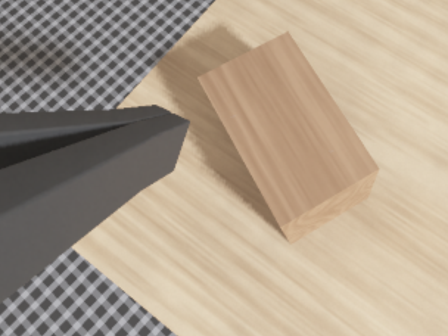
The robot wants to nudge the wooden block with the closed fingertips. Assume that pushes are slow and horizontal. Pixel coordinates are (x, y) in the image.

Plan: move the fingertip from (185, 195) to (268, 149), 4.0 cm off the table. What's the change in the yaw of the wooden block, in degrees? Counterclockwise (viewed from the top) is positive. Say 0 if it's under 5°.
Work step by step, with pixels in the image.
In the image, it goes mostly right.
The center of mass is at (289, 142).
The push's line passes through the center of mass.
Pushing right, through the center of mass, slides it with almost no turn.
Answer: 0
